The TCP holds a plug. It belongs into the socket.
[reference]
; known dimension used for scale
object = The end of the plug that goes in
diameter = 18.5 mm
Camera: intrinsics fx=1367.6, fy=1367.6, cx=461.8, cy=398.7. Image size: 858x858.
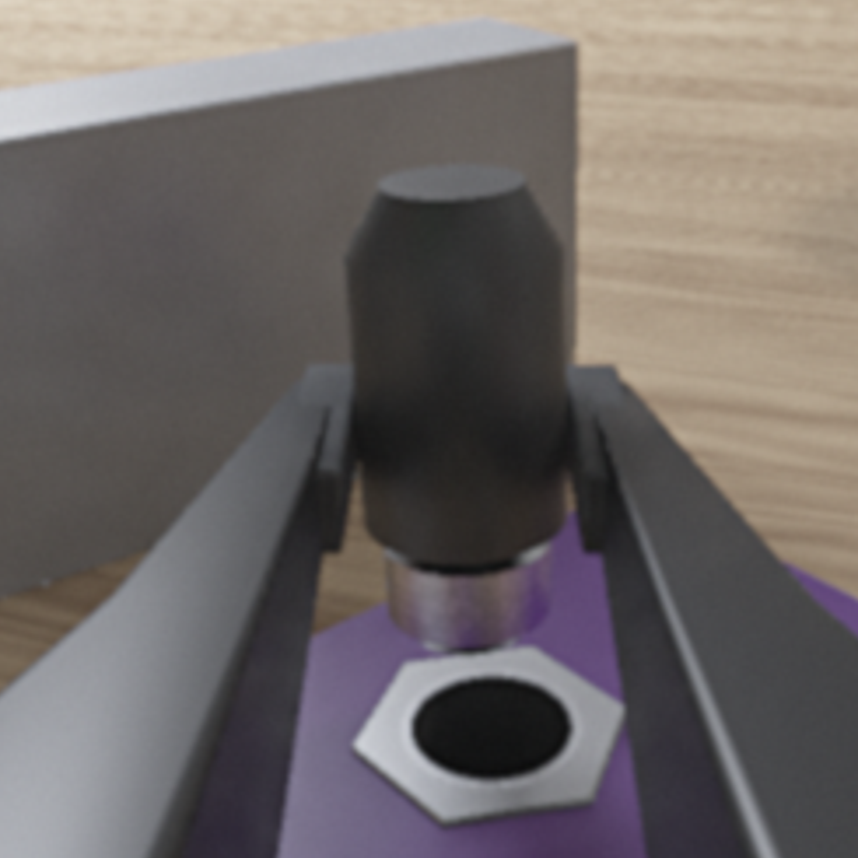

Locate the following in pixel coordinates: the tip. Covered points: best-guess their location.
(470, 624)
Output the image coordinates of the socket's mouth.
(491, 725)
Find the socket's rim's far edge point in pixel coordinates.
(489, 674)
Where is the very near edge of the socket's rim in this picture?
(493, 782)
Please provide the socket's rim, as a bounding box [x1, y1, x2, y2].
[409, 674, 573, 782]
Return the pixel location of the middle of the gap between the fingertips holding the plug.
(462, 400)
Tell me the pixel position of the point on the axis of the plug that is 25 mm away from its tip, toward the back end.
(461, 421)
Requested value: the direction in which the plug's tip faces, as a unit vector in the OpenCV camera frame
[0.04, 0.93, 0.38]
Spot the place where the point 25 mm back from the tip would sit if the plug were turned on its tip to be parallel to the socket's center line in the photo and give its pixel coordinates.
(464, 428)
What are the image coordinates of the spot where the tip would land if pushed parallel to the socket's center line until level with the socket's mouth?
(473, 710)
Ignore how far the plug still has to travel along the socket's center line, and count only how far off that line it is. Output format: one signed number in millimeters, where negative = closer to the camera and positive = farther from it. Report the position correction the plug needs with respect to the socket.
-2.9
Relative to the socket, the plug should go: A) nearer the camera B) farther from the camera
A
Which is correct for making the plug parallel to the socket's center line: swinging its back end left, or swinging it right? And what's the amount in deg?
1 degree right
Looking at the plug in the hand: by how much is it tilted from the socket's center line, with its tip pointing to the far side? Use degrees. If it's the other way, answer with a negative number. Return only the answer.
-4
